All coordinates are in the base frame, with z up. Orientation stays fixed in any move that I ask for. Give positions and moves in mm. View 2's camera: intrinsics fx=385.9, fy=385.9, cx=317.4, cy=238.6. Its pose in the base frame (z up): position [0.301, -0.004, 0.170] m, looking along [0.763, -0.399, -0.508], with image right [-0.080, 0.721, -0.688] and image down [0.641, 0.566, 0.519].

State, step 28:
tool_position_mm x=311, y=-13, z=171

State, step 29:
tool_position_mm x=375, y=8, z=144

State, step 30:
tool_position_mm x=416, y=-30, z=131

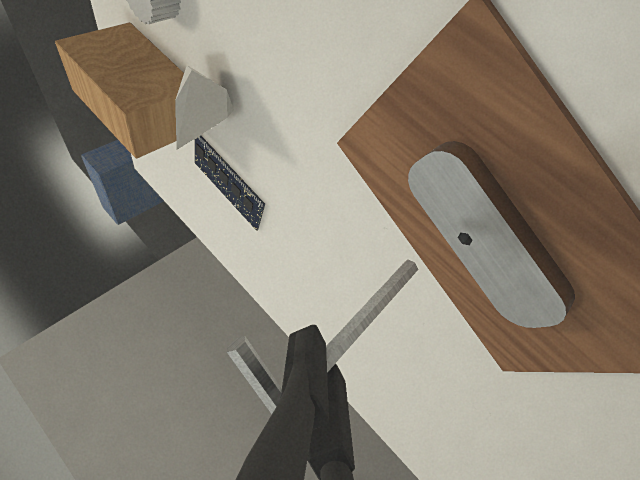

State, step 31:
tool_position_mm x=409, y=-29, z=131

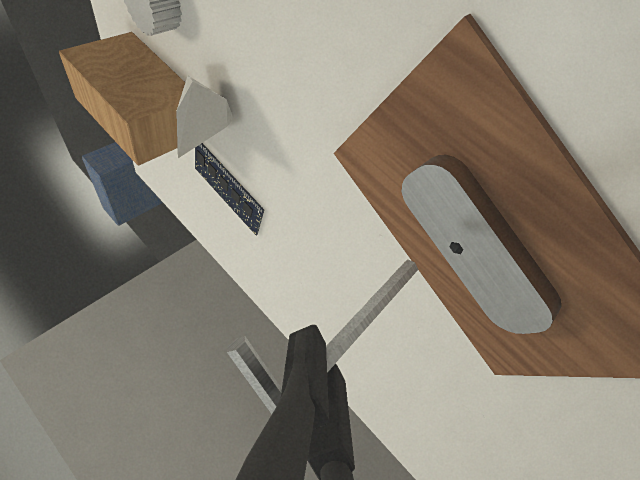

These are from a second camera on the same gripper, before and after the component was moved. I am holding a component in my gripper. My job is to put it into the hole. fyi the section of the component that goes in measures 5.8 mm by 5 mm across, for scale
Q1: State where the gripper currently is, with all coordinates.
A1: x=409, y=-29, z=131
